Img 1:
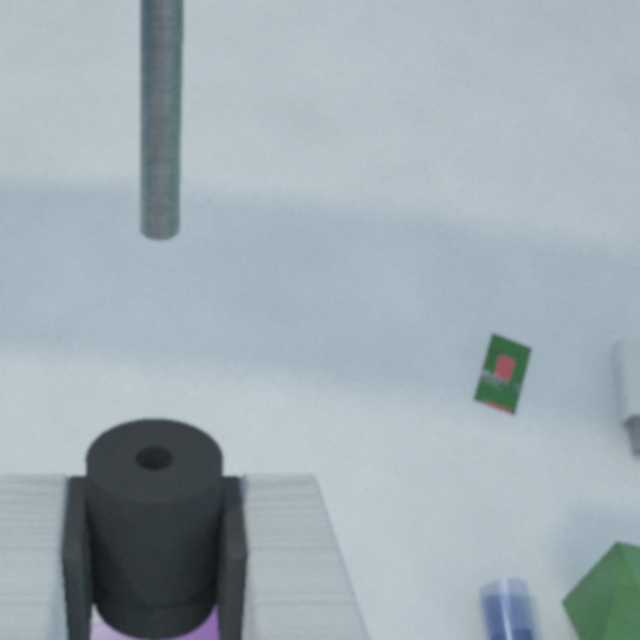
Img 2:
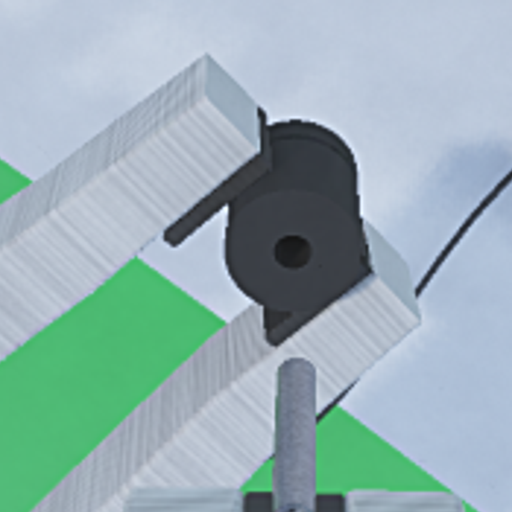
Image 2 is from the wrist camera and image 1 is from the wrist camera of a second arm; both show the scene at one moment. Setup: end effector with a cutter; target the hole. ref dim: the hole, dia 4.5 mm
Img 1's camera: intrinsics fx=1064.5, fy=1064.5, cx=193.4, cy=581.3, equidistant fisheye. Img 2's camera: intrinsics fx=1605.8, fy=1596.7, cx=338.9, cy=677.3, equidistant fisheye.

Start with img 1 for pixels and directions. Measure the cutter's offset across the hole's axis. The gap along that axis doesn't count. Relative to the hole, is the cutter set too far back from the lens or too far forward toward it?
Too far back from the lens, 0.6 mm.

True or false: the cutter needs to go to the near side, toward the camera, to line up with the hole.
True

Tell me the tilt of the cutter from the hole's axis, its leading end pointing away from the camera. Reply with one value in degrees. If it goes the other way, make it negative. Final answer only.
0
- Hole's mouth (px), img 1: (154, 458)
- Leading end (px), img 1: (159, 234)
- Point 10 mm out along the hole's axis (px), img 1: (154, 386)
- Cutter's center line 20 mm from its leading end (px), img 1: (161, 43)
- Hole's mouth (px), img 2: (292, 252)
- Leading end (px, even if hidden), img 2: (296, 372)
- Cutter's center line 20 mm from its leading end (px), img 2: (294, 482)
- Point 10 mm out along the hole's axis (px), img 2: (291, 291)
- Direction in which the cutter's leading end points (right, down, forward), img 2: [-0.01, -0.66, 0.75]
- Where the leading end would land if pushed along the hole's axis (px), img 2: (299, 251)
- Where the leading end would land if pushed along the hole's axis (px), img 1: (158, 455)
